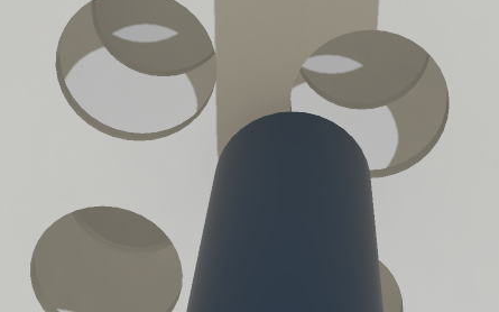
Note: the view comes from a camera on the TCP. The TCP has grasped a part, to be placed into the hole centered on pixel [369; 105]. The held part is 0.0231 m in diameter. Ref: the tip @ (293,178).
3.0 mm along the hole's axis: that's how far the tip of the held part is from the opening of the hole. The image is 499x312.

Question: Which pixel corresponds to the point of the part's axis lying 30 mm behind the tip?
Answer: (287,286)
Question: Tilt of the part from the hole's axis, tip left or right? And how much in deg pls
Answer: 0 degrees
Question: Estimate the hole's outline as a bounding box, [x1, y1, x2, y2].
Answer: [290, 30, 448, 178]
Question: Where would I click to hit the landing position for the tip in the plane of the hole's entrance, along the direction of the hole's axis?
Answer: (293,169)
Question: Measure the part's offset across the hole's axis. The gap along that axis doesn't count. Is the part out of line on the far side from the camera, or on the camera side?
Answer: On the far side from the camera, 10.0 mm.
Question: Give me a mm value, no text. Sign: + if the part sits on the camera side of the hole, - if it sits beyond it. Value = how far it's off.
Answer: -10.0
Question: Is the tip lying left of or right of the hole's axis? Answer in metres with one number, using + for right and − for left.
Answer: -0.0117
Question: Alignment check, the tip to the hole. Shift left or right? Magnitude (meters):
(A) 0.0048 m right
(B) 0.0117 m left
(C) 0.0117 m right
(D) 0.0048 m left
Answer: C
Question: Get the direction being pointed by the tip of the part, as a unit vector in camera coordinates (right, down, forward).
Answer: [0.00, -0.27, 0.96]
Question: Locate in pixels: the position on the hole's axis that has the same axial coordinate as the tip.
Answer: (370,113)
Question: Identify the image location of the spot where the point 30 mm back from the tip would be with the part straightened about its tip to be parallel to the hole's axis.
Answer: (288,286)
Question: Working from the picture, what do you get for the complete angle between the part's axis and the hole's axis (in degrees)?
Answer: 0 degrees
